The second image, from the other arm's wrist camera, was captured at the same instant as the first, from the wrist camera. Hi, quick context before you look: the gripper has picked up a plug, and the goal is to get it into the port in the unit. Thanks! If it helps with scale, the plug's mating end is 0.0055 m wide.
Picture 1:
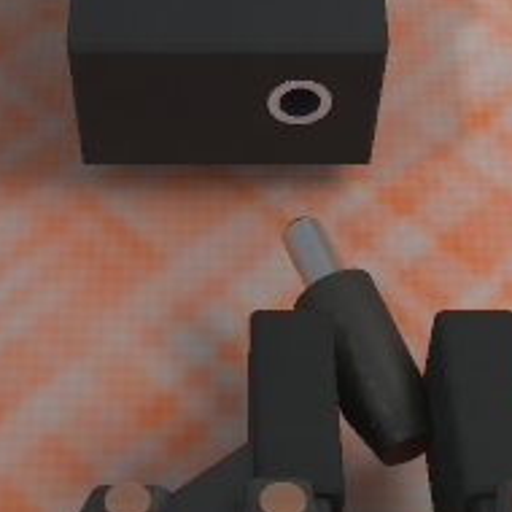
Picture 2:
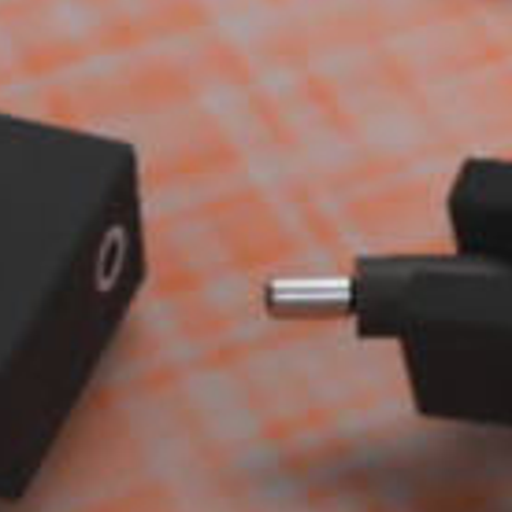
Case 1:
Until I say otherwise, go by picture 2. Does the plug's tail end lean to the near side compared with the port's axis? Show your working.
If it were straight, the plug would be seen about 75° from end-on
It's seen about 89° from end-on
Its tail end leans 89 - 75 = 14° to the far side, so its tip points to the near side
Final answer: no
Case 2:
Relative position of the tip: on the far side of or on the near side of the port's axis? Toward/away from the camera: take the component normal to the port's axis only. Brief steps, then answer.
Picture 2: tip at (266, 298), port at (110, 258)
Picture 1: tip at (299, 226), port at (299, 102)
Let g be the gap along the axis, d the offset away from picture 2's camera, and s the offset downward in picture 2
s ≈ 0.1 mm
In picture 2 it looks 19.7 mm out along the axis: 0.95 g + 0.32 d = 19.7
In picture 1 it looks -0.7 mm across the axis (right is positive): 0.6 d - 0.8 s = -0.7
Solving: g = 21.1 mm, d = -1.0 mm
Final answer: near side
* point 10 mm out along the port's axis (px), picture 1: (302, 160)
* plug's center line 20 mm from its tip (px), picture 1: (362, 355)
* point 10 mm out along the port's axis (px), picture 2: (184, 276)
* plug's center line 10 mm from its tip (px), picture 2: (347, 297)
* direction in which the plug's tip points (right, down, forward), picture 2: [-1.00, 0.01, 0.02]
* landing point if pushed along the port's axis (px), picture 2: (107, 259)
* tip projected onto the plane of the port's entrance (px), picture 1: (294, 99)
